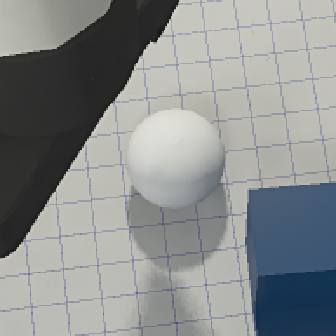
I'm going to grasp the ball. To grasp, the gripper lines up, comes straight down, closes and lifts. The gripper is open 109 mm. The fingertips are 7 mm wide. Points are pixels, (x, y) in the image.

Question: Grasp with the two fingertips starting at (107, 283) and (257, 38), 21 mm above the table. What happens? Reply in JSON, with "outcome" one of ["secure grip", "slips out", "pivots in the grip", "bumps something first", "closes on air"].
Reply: {"outcome": "secure grip"}
